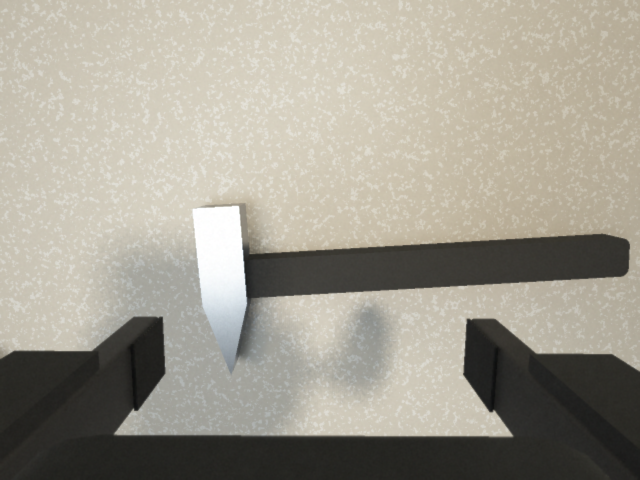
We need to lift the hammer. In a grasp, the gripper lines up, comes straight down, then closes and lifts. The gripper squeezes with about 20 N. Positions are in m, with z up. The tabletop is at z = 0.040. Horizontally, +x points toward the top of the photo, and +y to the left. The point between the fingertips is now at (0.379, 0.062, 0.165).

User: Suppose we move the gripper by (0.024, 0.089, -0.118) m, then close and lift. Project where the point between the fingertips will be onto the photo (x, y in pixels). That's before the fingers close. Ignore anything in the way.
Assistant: (152, 222)

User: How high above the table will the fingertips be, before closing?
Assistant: 0.007 m

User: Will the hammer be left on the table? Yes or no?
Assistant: Yes

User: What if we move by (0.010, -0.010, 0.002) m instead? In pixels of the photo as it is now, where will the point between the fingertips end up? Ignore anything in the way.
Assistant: (347, 314)

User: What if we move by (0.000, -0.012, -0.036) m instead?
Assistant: (347, 309)

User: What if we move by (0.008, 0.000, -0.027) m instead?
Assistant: (315, 295)
